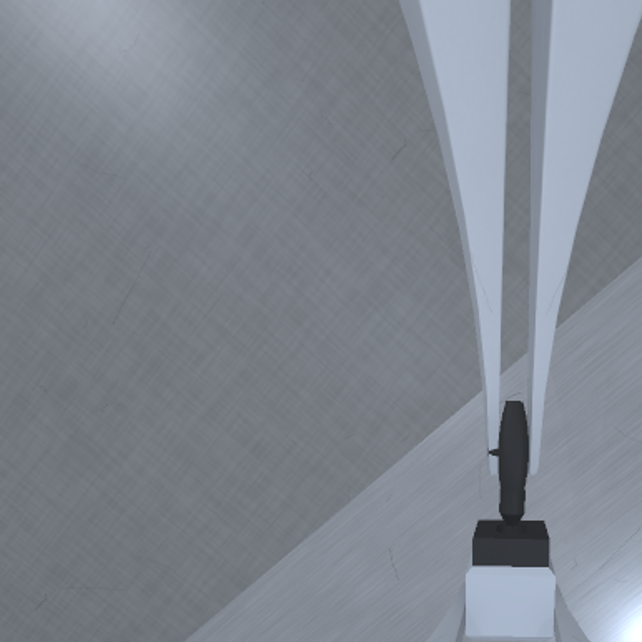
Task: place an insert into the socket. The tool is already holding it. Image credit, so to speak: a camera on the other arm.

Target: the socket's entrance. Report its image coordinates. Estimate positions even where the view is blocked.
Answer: [511, 528]
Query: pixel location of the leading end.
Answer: [511, 523]
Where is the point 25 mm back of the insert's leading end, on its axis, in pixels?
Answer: [514, 417]
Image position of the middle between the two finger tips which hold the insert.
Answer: [512, 473]
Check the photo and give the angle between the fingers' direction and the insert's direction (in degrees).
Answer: 0°
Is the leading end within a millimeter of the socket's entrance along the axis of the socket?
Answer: Yes
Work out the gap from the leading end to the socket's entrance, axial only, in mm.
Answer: 0.5 mm
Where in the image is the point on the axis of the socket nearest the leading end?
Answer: [511, 526]
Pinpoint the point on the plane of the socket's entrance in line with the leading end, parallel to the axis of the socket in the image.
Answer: [511, 525]
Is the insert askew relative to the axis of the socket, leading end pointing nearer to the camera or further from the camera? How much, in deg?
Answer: 0°
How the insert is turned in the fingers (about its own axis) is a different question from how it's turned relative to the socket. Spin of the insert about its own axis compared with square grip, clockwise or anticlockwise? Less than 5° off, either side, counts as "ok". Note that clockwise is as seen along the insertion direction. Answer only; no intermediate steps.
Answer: Clockwise
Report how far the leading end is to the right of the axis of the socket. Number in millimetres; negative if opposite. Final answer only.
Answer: +0.1
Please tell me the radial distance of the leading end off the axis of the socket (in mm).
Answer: 3.6 mm
